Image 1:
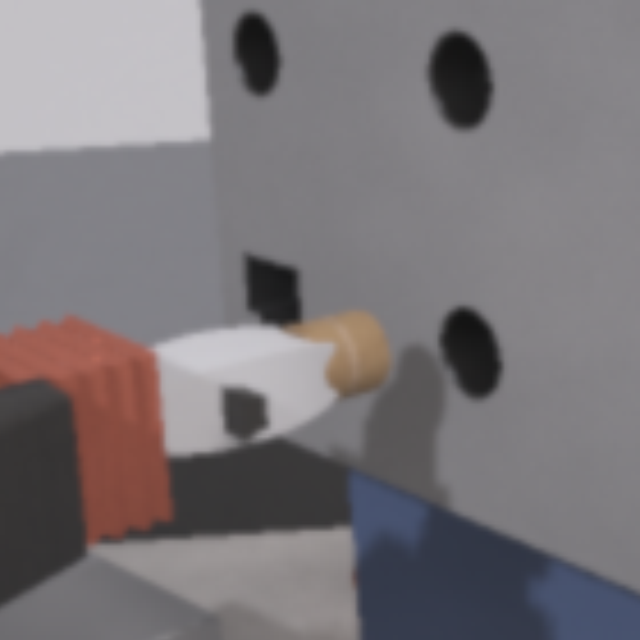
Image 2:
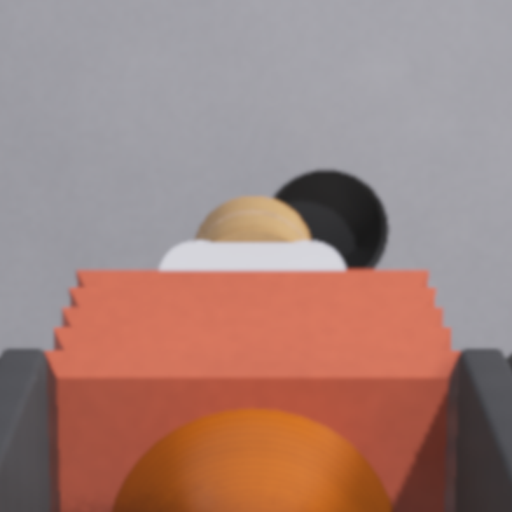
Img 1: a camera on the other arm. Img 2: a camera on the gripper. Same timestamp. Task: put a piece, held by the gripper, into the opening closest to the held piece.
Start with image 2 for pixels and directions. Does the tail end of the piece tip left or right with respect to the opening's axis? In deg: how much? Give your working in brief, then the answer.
Tip at (252, 251)
30 mm back along its center line: (252, 407)
If it were straight, that would be at (260, 408)
The difference has a component of 8.2 px left
At about 17.12 px/mm, that's 8.2 / 17.12 = 0.5 mm
Its tail end leans asin(0.5 / 30) = 1° that way, so its tip points right
Answer: 1° left
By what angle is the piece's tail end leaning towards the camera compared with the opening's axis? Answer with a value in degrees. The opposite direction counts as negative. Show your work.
Tip at (252, 251)
30 mm back along its center line: (252, 407)
If it were straight, that would be at (260, 408)
The difference has a component of 1.7 px towards the camera
At about 16.09 px/mm, that's 1.7 / 16.09 = 0.1 mm
Its tail end leans asin(0.1 / 30) = 0° that way
Answer: 0
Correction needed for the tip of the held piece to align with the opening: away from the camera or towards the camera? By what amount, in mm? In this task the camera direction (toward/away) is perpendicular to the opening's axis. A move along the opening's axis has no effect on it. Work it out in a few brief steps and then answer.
Image 2: tip at (252, 251), opening at (325, 231)
Image 1: tip at (366, 349), opening at (470, 353)
Let g be the gap along the axis, d the offset away from image 2's camera, and s the offset to the right in image 2
s ≈ -6.3 mm
In image 2 it looks 0.3 mm out along the axis: 0.3 g + 0.95 d + 0.08 s = 0.3
In image 1 it looks 11.3 mm out along the axis: 0.79 g + 0.15 d - 0.59 s = 11.3
Solving: g = 10.0 mm, d = -2.3 mm
Answer: 2.3 mm away
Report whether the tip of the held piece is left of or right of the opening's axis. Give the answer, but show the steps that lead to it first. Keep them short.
Tip at (252, 251), opening at (325, 231)
Gap along the axis ≈ 10.0 mm
Pushed straight in, it lands at (250, 217)
Its miss has a component of 71.9 px left
Scale that way ≈ 11.48 px/mm
Offset = 71.9 / 11.48 = 6.3 mm
Answer: left
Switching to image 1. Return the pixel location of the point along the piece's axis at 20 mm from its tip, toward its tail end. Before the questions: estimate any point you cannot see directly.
(218, 388)
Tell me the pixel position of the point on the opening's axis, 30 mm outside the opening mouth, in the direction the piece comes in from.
(253, 415)
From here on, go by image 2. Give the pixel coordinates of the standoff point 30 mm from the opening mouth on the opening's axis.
(356, 363)
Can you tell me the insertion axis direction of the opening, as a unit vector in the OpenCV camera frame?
[-0.02, -0.18, 0.98]
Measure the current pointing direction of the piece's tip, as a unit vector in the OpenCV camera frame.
[0.00, -0.18, 0.98]
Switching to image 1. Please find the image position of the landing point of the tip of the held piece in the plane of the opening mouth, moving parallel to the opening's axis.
(434, 331)
